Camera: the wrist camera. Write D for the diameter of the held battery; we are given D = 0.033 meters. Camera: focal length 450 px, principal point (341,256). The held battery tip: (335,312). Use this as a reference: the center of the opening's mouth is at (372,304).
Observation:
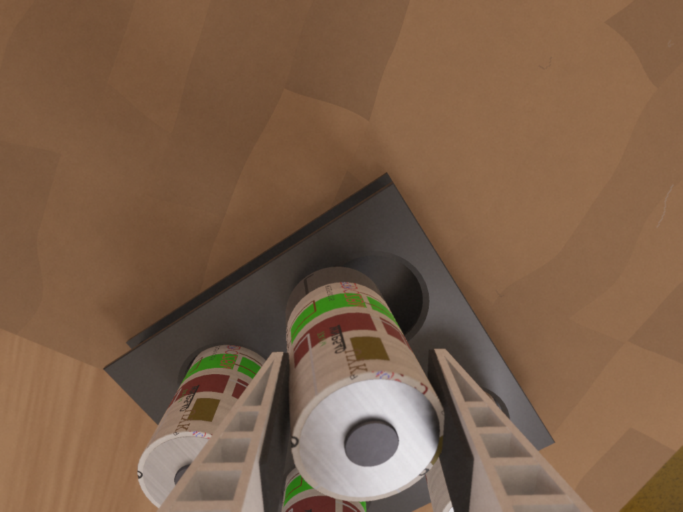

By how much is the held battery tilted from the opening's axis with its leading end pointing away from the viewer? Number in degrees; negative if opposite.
0

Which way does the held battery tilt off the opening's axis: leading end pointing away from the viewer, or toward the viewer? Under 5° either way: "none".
none

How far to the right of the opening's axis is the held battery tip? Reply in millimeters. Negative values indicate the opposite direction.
-13

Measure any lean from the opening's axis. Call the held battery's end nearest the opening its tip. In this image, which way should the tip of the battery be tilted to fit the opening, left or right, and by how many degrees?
Right, 8 degrees

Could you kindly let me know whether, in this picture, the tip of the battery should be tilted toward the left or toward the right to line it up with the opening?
The tip should be tilted toward the right.
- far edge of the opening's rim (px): (374,348)
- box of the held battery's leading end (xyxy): [285, 266, 383, 355]
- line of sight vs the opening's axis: 26°
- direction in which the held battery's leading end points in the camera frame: [-0.13, -0.32, 0.94]
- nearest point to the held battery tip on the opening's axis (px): (373,310)
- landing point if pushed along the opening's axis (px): (335,305)
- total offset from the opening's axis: 13 mm
